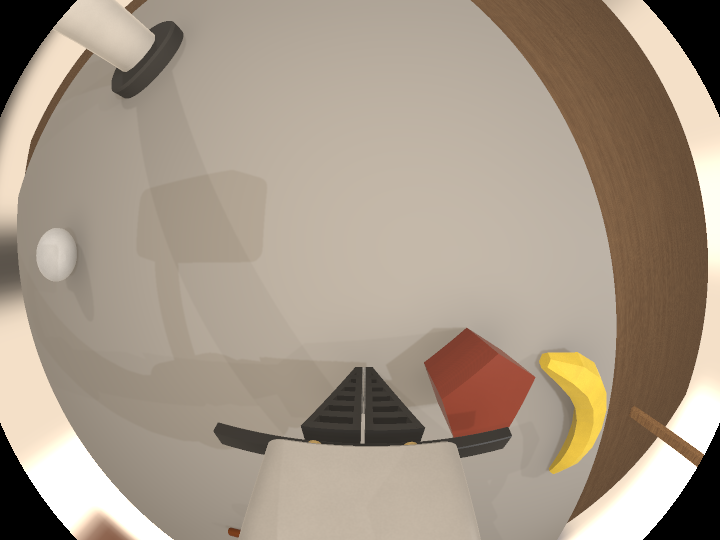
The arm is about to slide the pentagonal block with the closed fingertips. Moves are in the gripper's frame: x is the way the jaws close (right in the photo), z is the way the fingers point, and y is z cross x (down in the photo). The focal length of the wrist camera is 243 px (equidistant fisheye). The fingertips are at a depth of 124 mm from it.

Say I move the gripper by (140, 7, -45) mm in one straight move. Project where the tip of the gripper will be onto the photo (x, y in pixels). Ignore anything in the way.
(596, 399)

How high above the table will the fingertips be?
48 mm

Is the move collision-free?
No
